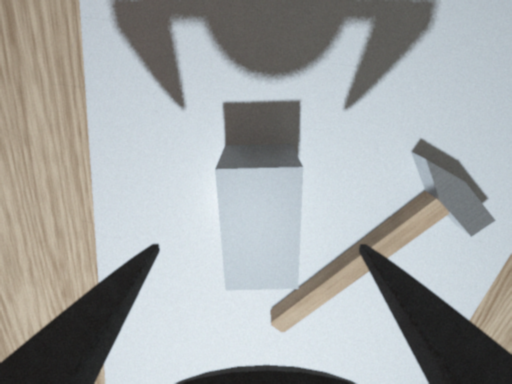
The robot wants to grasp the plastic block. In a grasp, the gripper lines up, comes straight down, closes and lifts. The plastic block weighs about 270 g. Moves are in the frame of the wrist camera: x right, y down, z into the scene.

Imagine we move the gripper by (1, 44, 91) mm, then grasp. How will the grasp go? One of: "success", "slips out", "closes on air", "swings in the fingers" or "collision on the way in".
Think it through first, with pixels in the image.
Open fingertips: (198, 279) and (320, 279)
Their height above the table: 37 mm
Way in: clear.
Between the pads: nothing. They close 7 mm to the side of it.
Answer: closes on air

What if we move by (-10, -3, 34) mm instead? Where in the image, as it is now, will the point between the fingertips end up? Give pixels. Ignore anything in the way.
(242, 232)

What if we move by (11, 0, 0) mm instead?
(281, 247)

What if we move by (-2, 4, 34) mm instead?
(256, 243)

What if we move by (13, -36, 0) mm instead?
(284, 175)
